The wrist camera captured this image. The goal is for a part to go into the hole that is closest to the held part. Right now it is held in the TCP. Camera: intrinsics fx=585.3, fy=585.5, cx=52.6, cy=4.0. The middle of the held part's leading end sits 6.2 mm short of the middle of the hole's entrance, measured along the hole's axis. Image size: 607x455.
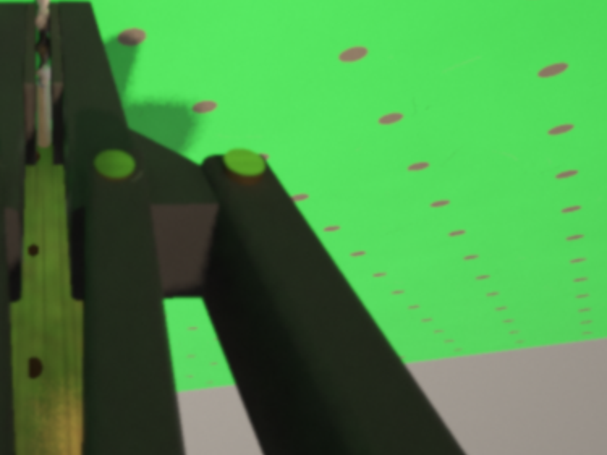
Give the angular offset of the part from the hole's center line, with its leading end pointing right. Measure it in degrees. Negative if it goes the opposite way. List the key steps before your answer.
Leading end at (44, 142)
30 mm back along its center line: (43, 63)
If it were straight, that would be at (38, 71)
The difference has a component of 5.7 px right
At about 4.98 px/mm, that's 5.7 / 4.98 = 1.1 mm
Its back end leans asin(1.1 / 30) = 2° that way, so its leading end points left
Final answer: -2

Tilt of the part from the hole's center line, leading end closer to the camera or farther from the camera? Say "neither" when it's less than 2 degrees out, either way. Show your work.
Leading end at (44, 142)
30 mm back along its center line: (43, 63)
If it were straight, that would be at (38, 71)
The difference has a component of 7.6 px farther from the camera
At about 4.11 px/mm, that's 7.6 / 4.11 = 1.8 mm
Its back end leans asin(1.8 / 30) = 3° that way, so its leading end points closer to the camera
Final answer: Closer

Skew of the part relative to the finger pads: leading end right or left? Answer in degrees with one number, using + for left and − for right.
0

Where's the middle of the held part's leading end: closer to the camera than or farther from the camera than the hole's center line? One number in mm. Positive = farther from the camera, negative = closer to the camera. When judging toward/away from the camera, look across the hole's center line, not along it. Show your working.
Leading end at (44, 142), hole at (33, 156)
Gap along the axis ≈ 6.2 mm
Pushed straight in, it lands at (45, 154)
Its miss has a component of 0.8 px farther from the camera
Scale that way ≈ 3.75 px/mm
Offset = 0.8 / 3.75 = 0.2 mm
Final answer: 0.2

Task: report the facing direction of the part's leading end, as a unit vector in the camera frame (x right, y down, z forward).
[0.00, 0.70, 0.71]

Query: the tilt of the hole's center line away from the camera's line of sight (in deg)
27 degrees

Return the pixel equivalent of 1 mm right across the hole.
4.1

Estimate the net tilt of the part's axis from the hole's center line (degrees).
4 degrees
